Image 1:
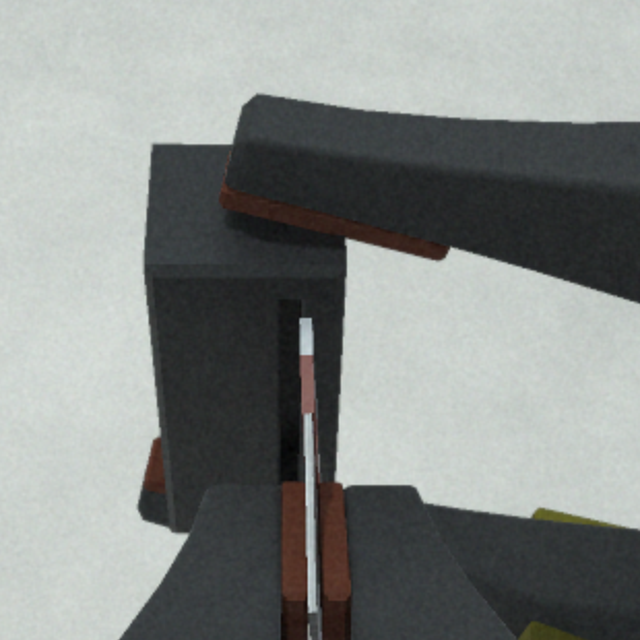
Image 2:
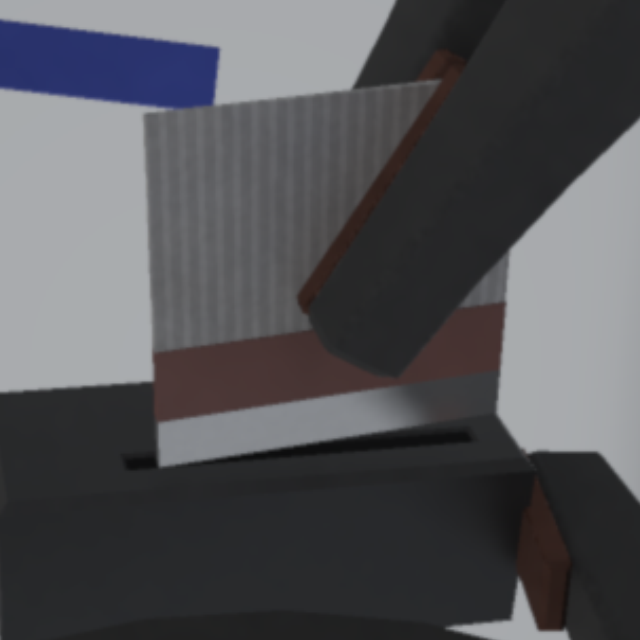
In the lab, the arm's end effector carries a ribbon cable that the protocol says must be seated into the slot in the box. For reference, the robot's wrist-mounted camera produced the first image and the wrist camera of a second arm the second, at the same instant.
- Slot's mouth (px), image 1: (290, 399)
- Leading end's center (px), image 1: (311, 407)
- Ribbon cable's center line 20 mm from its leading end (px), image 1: (315, 597)
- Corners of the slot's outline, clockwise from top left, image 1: (281, 301), (301, 301), (298, 483), (280, 483)
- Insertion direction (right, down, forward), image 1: [-0.01, -0.79, 0.61]
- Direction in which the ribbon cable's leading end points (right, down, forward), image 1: [-0.02, -0.82, 0.57]
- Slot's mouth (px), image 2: (302, 447)
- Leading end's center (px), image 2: (330, 435)
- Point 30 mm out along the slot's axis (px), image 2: (329, 89)
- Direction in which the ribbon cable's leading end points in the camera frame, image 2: [0.02, 0.86, 0.51]
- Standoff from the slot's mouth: 2.2 mm
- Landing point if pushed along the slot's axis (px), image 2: (328, 459)
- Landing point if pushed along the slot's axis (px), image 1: (310, 388)
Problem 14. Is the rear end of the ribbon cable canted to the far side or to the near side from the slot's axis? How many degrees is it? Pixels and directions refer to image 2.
Near side, 1°
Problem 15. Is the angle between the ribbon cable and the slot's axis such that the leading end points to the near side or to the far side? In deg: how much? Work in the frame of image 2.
Far side, 1°
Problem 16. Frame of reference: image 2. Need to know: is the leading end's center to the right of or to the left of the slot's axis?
Right
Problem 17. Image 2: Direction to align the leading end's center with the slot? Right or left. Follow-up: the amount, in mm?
Left, 2.1 mm
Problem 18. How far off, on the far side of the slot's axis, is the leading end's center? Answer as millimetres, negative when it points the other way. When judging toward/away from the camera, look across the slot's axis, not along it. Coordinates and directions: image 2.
-1.4
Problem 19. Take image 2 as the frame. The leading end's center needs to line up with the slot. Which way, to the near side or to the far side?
Far side
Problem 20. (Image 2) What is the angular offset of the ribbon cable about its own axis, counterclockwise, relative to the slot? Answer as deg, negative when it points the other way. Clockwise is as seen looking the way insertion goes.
3
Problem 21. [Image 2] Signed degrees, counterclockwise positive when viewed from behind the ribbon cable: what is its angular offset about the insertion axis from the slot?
+3
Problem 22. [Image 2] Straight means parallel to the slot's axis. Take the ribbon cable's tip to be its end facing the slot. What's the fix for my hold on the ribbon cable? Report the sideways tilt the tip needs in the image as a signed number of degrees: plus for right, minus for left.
-3°
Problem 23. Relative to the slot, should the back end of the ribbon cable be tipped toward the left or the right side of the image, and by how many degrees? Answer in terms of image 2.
Toward the right side, 3 degrees
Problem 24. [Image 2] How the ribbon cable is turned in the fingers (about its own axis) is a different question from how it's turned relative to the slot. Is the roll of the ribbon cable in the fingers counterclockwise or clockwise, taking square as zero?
Counterclockwise
